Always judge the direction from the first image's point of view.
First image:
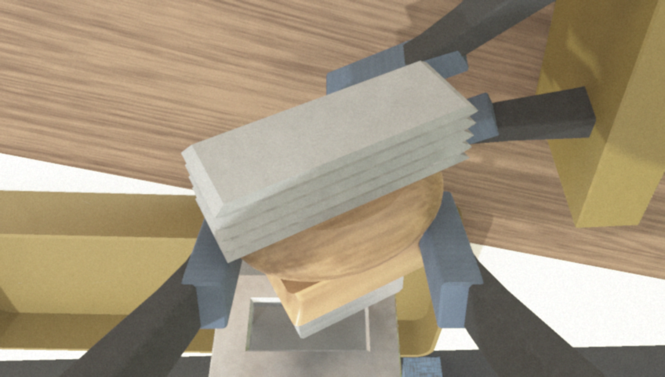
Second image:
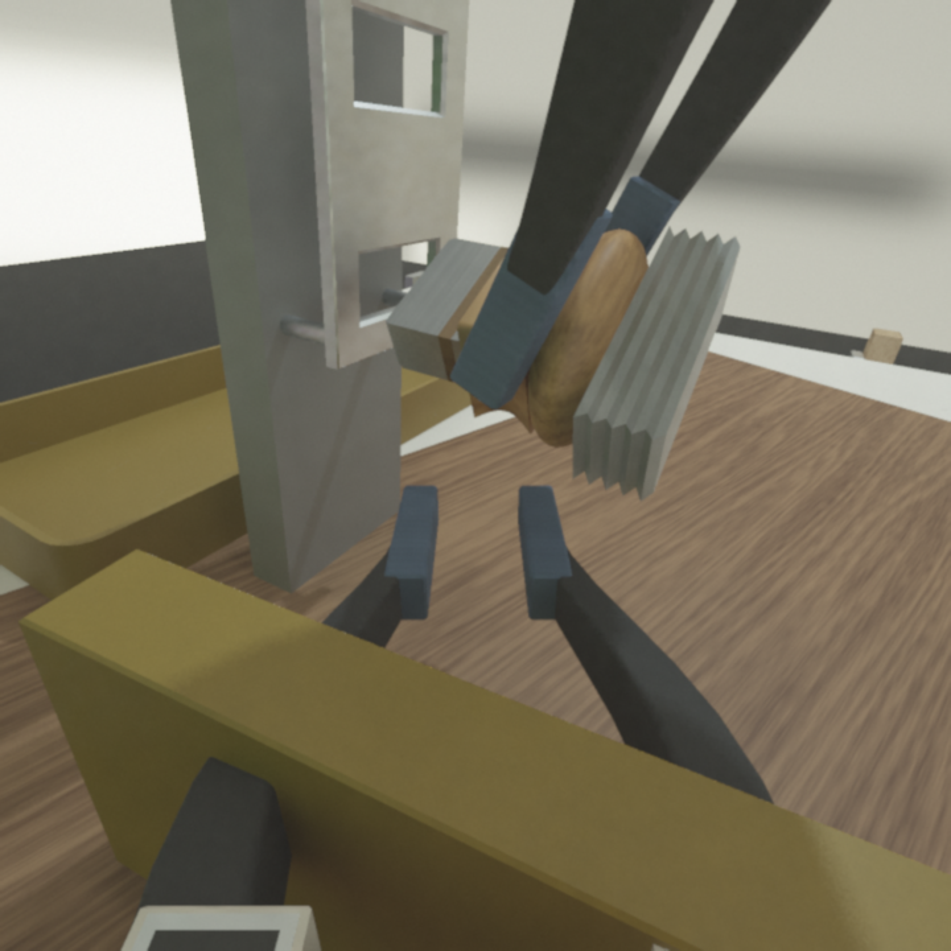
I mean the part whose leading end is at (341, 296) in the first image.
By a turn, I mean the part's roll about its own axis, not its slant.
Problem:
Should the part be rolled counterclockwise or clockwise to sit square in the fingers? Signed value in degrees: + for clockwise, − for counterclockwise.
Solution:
28
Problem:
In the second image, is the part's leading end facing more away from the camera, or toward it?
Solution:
away
